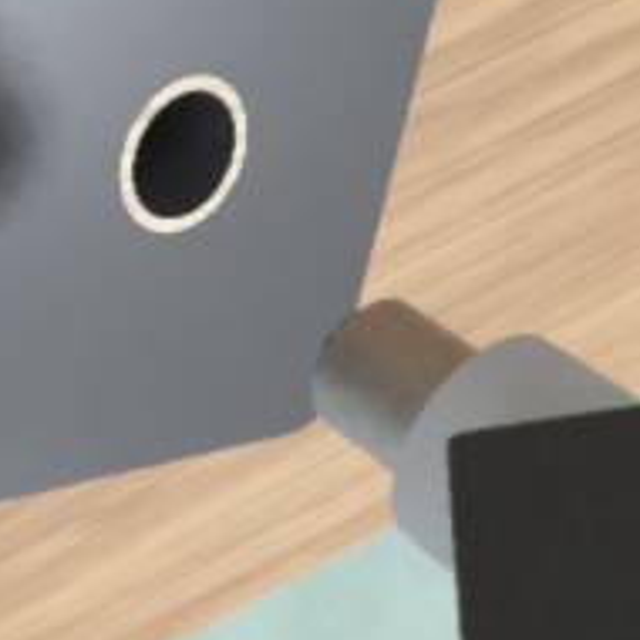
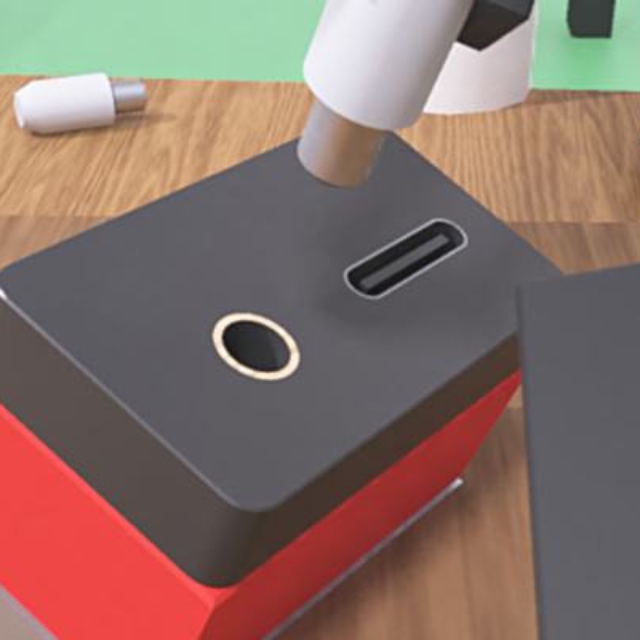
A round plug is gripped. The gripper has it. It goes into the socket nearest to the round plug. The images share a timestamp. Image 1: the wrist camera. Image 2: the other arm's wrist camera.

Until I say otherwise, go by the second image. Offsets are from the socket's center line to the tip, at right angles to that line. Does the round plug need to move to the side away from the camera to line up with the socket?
No
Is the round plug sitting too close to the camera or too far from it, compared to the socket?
Too far
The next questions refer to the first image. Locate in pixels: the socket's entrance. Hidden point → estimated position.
[184, 156]
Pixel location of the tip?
[352, 354]
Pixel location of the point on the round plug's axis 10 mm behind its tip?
[441, 416]
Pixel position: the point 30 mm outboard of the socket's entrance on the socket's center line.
[414, 304]
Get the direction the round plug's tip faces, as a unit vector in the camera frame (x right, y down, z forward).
[-0.63, -0.58, 0.52]
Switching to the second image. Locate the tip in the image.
[329, 170]
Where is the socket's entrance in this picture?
[256, 346]
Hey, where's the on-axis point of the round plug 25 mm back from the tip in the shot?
[393, 17]
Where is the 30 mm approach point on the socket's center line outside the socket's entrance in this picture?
[321, 197]
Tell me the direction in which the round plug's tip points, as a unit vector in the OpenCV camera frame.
[-0.35, 0.57, 0.74]
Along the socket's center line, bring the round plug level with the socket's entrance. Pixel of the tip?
[264, 320]
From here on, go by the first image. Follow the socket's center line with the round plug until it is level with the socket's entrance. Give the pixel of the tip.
[125, 197]
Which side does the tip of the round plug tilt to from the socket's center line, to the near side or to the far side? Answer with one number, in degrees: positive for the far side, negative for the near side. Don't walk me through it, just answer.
-1
